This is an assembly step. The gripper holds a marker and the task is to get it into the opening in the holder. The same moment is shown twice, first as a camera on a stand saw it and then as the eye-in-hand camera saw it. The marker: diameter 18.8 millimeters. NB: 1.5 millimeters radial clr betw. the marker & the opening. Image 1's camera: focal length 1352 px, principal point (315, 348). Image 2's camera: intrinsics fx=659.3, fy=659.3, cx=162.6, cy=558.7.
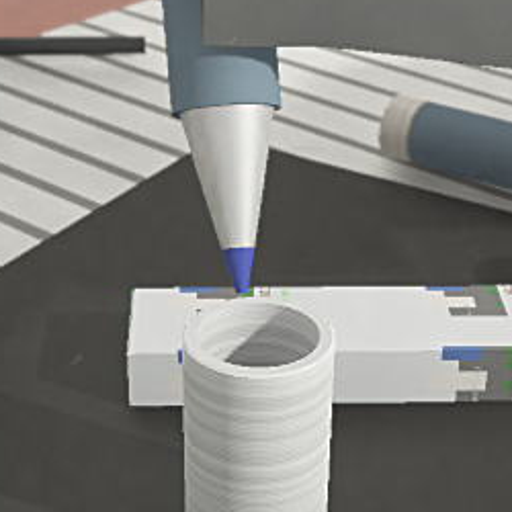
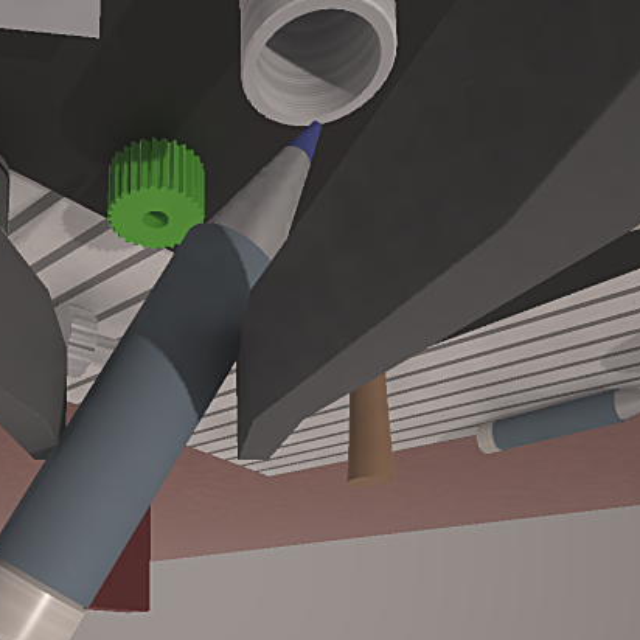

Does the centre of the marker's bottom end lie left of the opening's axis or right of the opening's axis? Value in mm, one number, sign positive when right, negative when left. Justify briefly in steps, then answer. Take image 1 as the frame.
Leading end at (241, 293), opening at (258, 333)
Gap along the axis ≈ 8.7 mm
Pushed straight in, it lands at (241, 336)
Its miss has a component of 17.0 px left
Scale that way ≈ 5.74 px/mm
Offset = 17.0 / 5.74 = 3.0 mm
Answer: -3.0

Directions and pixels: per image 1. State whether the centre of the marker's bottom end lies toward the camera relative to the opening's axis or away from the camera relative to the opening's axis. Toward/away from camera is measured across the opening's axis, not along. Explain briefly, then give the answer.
Image 1: leading end at (241, 293), opening at (258, 333)
Image 2: leading end at (316, 125), opening at (316, 68)
Let g be the gap along the axis, d the offset away from image 1's camera, and s the offset to the right in image 1
s ≈ -3.0 mm
In image 1 it looks 6.9 mm out along the axis: 0.85 g + 0.52 d = 6.9
In image 2 it looks -0.3 mm across the axis (right is positive): -0.92 d + 0.38 s = -0.3
Solving: g = 8.7 mm, d = -0.9 mm
Answer: toward

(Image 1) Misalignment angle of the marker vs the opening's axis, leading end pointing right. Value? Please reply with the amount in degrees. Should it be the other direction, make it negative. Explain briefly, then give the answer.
Leading end at (241, 293)
30 mm back along its center line: (227, 116)
If it were straight, that would be at (242, 128)
The difference has a component of 16.8 px left
At about 6.1 px/mm, that's 16.8 / 6.1 = 2.8 mm
Its back end leans asin(2.8 / 30) = 5° that way, so its leading end points right
Answer: 5

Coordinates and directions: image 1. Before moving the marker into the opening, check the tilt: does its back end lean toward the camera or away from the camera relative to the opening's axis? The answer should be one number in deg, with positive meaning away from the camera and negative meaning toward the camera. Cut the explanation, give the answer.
30
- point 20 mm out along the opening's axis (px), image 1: (259, 231)
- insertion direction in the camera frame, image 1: [-0.03, 0.85, 0.53]
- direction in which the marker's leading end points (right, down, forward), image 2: [0.51, -0.86, 0.10]
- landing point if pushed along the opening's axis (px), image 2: (315, 82)
